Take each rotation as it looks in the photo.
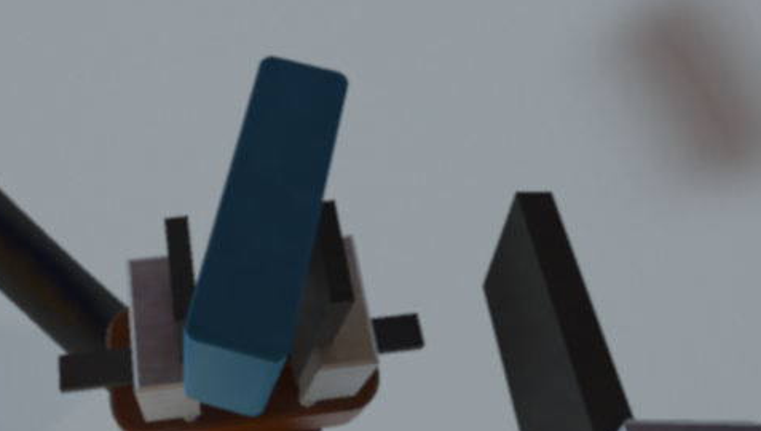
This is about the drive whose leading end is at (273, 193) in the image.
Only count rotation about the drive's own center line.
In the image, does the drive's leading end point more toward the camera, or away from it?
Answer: Toward

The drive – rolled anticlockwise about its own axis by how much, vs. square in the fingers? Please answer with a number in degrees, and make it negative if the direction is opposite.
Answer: -22
